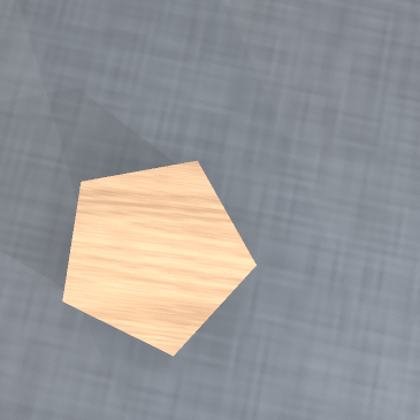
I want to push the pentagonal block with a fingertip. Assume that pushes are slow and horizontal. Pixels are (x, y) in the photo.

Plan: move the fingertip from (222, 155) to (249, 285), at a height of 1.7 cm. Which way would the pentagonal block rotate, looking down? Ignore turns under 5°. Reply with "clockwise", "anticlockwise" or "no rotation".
clockwise
